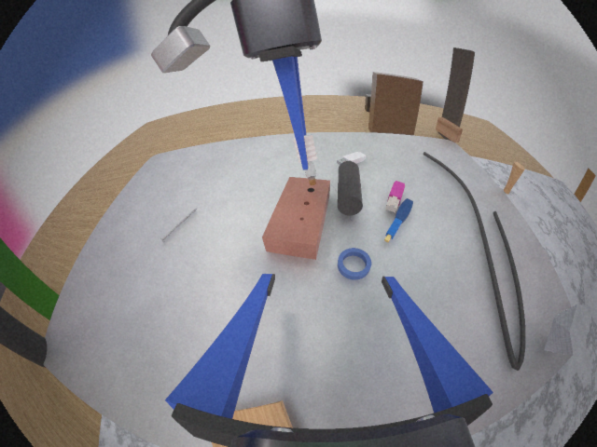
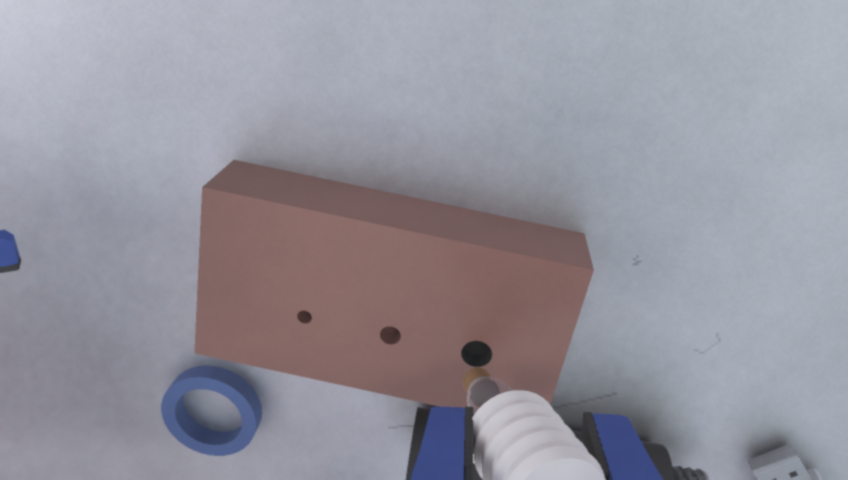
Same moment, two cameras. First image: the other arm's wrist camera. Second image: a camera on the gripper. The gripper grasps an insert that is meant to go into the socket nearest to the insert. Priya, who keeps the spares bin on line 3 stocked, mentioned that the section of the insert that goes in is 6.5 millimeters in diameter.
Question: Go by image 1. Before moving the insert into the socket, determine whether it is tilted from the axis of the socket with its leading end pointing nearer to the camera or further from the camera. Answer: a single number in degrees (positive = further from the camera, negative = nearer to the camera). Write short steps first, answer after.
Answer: If it were straight, the insert would be seen about 54° from end-on
It's seen about 73° from end-on
Its back end leans 73 - 54 = 19° further from the camera, so its leading end points nearer to the camera
So: -19
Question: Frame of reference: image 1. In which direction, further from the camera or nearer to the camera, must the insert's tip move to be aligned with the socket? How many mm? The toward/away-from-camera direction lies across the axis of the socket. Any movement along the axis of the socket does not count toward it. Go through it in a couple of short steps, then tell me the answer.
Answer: Image 1: leading end at (313, 184), socket at (310, 190)
Image 2: leading end at (474, 378), socket at (476, 354)
Let g be the gap along the axis, d the offset away from image 1's camera, and s the offset to the right in image 1
s ≈ 2.2 mm
In image 1 it looks 5.1 mm out along the axis: 0.79 g + 0.61 d = 5.1
In image 2 it looks 0.0 mm across the axis (right is positive): 1.0 d + 0.04 s = 0.0
Solving: g = 6.5 mm, d = -0.1 mm
So: Further, 0.1 mm
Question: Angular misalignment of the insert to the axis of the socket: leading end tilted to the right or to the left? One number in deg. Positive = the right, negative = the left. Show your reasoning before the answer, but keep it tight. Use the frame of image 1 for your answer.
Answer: Leading end at (313, 184)
30 mm back along its center line: (306, 154)
If it were straight, that would be at (312, 157)
The difference has a component of 5.6 px to the left
At about 1.11 px/mm, that's 5.6 / 1.11 = 5.0 mm
Its back end leans asin(5.0 / 30) = 10° that way, so its leading end points to the right
So: 10
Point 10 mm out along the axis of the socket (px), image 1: (310, 181)
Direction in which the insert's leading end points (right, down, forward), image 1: [0.21, 0.87, 0.45]
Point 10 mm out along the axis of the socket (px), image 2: (474, 379)
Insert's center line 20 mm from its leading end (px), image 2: (503, 421)
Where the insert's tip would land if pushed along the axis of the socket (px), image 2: (476, 361)
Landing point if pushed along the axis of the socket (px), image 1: (313, 190)
